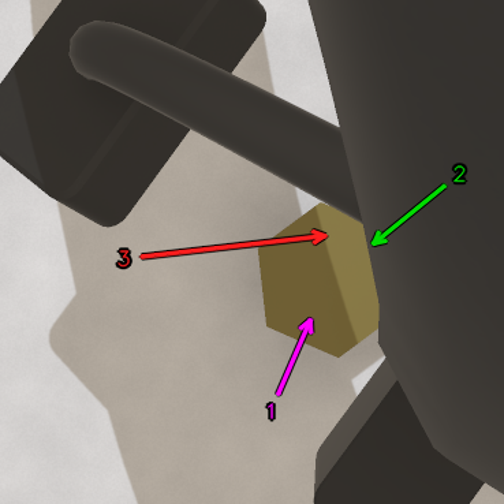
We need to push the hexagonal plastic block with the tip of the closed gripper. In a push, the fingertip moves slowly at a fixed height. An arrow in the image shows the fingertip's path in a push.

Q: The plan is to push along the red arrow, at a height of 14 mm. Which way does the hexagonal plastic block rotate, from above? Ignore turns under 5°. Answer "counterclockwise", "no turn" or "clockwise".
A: clockwise
